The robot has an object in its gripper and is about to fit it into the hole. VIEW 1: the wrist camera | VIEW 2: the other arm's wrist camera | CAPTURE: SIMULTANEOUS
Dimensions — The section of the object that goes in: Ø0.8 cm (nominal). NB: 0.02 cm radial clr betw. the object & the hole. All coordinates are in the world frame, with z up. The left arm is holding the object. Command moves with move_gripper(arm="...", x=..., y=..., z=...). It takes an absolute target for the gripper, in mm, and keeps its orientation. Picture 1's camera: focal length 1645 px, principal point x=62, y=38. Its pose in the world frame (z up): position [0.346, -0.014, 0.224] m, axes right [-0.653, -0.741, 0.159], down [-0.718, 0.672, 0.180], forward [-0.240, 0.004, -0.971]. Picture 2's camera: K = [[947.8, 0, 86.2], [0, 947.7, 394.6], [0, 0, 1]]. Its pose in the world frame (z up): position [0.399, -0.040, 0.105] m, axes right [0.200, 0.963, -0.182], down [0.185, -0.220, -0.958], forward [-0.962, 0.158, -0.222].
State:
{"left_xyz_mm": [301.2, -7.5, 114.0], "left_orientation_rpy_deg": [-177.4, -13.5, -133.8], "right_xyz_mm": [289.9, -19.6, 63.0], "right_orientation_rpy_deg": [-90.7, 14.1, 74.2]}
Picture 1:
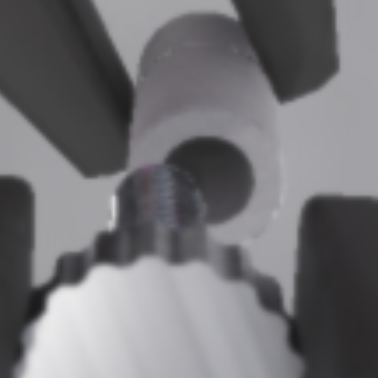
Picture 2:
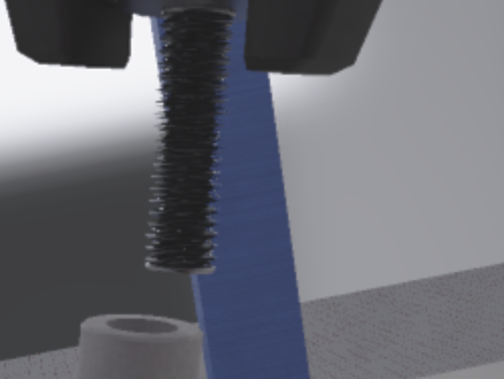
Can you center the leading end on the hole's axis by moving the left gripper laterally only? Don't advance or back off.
move_gripper(arm="left", x=298.3, y=-10.4, z=114.9)
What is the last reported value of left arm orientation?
[-177.4, -13.5, -133.8]
